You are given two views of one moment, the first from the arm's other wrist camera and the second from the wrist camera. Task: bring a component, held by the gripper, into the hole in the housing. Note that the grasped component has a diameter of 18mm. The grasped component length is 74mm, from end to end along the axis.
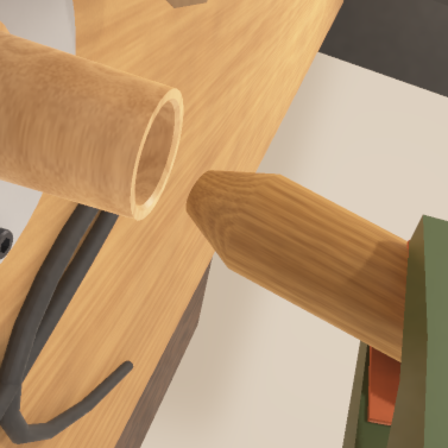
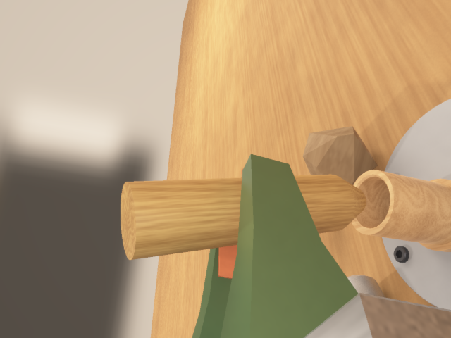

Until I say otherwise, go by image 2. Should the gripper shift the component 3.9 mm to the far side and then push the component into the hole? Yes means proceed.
No. Swing the component's back end 10.7 degrees toward the top of the picture and 12.1 degrees to the far side, pivoting on its tip. Then make that move, and slide it straight in.
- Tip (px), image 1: (201, 192)
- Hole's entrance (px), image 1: (158, 155)
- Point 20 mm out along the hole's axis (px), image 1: (274, 191)
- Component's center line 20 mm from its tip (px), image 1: (304, 247)
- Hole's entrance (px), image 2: (369, 201)
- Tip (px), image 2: (355, 200)
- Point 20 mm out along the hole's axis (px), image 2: (319, 193)
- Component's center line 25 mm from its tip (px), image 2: (296, 205)
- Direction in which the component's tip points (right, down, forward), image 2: [0.89, -0.02, 0.46]
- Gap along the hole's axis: 8.5 mm
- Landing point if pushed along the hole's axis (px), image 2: (376, 204)
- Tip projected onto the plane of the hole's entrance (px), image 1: (151, 177)

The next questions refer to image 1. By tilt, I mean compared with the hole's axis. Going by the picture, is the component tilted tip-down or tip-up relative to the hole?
tip-up

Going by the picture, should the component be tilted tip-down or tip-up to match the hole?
tip-down
